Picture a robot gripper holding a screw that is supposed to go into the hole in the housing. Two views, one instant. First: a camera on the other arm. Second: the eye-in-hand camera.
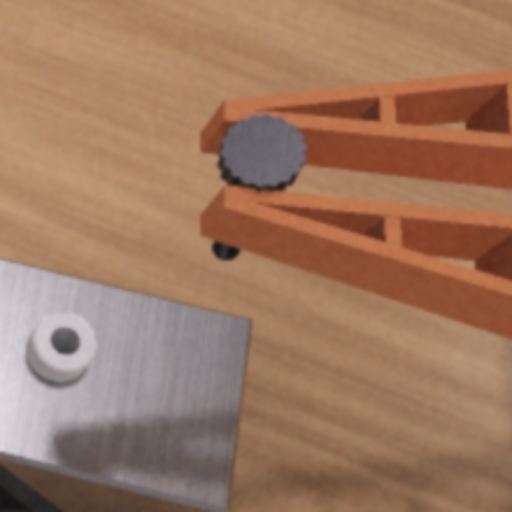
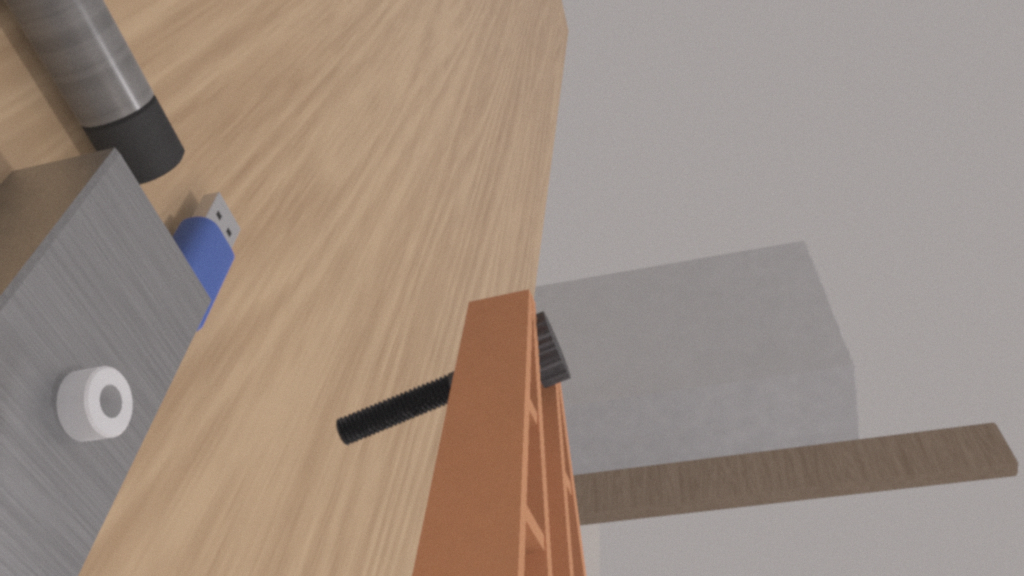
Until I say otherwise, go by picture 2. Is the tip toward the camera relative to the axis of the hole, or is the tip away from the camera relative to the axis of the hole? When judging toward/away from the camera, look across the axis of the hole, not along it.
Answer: toward

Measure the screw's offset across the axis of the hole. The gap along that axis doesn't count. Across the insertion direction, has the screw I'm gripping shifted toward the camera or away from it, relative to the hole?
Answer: It has shifted toward the camera.

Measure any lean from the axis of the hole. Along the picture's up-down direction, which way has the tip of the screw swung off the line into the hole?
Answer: Downward

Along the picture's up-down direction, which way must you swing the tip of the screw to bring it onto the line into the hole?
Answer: Upward

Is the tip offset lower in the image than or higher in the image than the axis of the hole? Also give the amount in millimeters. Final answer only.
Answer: lower, 9 mm

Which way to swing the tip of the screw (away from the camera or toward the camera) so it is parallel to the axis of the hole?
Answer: away
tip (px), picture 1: [226, 248]
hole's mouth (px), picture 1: [65, 341]
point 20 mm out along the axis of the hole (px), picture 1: [101, 295]
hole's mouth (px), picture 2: [111, 401]
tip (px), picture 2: [342, 432]
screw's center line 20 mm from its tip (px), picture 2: [477, 376]
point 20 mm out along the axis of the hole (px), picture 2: [228, 382]
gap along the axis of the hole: 40 mm
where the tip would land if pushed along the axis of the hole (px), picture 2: [85, 469]
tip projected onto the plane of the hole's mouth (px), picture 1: [133, 347]
